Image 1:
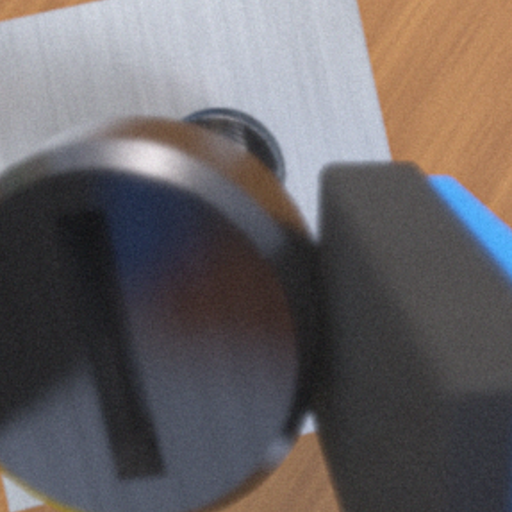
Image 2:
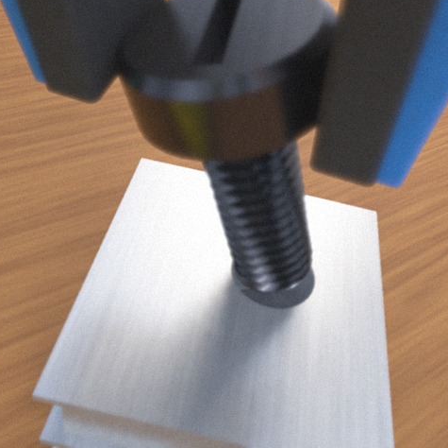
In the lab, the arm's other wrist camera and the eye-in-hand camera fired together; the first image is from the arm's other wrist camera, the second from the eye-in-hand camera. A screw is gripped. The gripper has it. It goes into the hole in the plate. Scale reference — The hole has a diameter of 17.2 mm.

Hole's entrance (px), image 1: [219, 175]
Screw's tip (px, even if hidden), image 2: [273, 261]
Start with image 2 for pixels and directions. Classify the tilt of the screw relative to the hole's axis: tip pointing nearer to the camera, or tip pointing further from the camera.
Further
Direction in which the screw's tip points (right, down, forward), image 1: [0.20, -0.13, 0.97]
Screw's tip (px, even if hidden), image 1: [218, 176]
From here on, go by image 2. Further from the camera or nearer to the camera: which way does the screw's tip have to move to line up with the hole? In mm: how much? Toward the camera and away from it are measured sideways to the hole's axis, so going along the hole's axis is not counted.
Nearer, 0.2 mm
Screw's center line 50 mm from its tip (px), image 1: [116, 338]
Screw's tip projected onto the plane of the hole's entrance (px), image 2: [270, 270]
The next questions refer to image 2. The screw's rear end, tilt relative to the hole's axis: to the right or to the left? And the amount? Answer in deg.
Left, 19°
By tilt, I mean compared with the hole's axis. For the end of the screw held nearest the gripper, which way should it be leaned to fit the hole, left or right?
right
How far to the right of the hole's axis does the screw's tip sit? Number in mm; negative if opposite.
-0.5
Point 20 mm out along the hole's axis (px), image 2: [297, 199]
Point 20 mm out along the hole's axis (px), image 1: [249, 194]
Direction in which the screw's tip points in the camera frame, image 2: [0.19, 0.73, 0.65]
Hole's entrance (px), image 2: [273, 271]
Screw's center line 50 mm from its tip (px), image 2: [223, 32]
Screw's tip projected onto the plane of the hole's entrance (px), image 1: [214, 174]
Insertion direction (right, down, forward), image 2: [-0.16, 0.75, 0.64]
